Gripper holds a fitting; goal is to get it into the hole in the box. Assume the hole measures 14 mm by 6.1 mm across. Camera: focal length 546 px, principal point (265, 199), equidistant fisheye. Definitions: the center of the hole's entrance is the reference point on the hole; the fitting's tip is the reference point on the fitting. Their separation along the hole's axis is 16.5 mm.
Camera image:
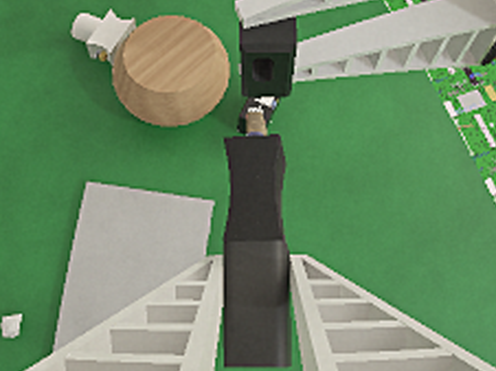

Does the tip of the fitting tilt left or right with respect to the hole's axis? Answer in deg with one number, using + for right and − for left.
0
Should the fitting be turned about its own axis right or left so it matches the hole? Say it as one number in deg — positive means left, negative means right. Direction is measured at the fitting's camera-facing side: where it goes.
-7
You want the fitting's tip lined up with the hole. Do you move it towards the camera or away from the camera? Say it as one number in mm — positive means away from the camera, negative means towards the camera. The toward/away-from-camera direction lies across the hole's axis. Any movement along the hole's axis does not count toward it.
0
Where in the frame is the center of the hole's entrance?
(263, 70)
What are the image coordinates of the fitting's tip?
(256, 120)
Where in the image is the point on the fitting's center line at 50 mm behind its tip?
(258, 298)
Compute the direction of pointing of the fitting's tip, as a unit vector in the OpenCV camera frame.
[-0.01, -0.96, 0.29]
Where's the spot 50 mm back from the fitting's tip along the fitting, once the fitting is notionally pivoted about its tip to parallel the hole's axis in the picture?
(258, 298)
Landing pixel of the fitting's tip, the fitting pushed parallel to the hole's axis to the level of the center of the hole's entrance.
(256, 70)
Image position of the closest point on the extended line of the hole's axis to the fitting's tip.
(263, 120)
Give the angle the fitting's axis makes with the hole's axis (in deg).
0 degrees
